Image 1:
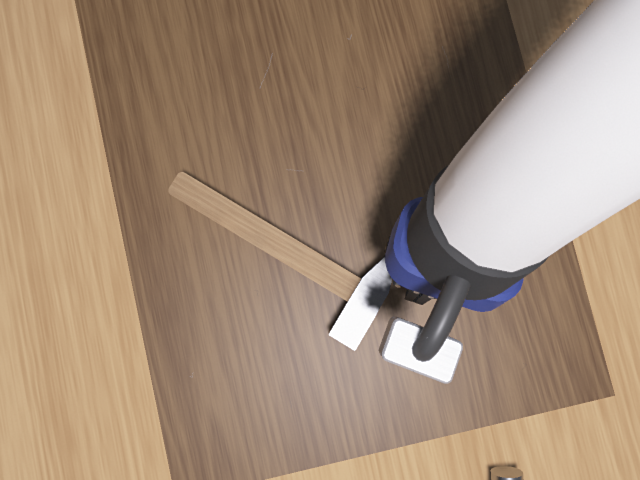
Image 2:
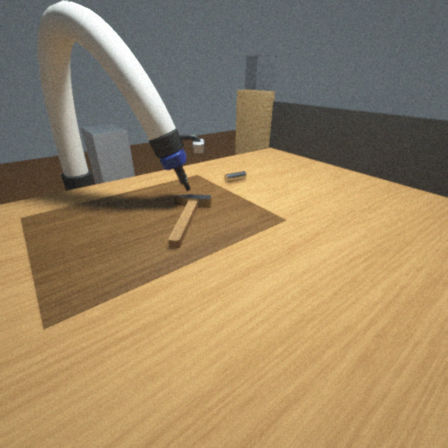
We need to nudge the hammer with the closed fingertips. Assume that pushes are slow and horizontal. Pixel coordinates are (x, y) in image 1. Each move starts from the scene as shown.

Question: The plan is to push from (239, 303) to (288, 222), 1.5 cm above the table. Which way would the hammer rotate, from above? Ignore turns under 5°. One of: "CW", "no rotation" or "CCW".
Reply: CW

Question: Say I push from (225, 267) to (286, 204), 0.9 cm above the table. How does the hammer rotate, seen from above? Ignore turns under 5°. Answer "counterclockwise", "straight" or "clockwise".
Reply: clockwise

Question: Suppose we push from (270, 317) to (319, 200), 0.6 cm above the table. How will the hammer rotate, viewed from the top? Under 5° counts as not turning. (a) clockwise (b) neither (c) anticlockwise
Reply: a

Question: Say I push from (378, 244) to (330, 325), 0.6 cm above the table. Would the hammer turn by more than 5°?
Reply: Yes.

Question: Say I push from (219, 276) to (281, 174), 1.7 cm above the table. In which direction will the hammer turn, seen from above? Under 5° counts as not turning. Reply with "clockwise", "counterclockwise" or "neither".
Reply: clockwise

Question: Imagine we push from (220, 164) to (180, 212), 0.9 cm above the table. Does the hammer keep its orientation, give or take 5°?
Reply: No.

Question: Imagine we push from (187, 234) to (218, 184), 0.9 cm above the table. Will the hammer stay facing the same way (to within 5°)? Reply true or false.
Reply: false
